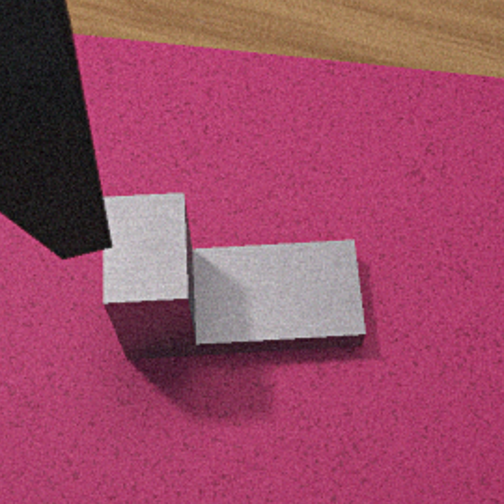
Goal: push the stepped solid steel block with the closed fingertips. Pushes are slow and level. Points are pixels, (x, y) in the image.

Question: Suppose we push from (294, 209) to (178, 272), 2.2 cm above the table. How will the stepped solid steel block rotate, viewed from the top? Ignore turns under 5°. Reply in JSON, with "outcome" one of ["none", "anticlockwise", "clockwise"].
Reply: {"outcome": "anticlockwise"}
